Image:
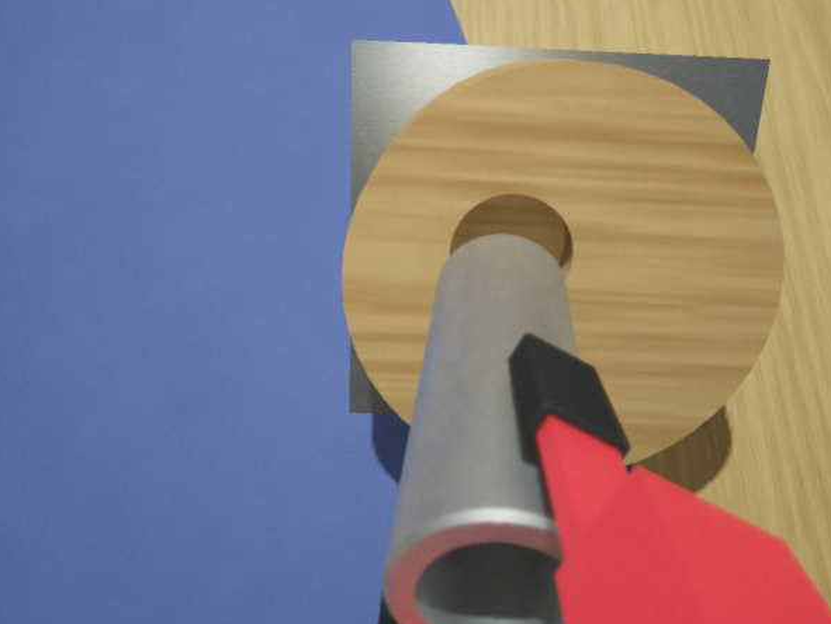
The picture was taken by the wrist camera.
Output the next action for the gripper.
Tilt the held object's rear end 7° right and 8° to the near side, pivoting on its tip. Shift the held object 5 mm right and 4 mm to the near side. Then push it straight in.

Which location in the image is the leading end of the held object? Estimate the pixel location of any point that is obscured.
(501, 292)

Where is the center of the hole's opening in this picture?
(511, 254)

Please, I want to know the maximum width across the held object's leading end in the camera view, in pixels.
129

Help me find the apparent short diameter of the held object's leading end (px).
111

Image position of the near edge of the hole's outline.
(496, 195)

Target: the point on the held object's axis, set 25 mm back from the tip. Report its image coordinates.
(500, 352)

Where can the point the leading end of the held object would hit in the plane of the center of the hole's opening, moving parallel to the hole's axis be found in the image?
(497, 274)
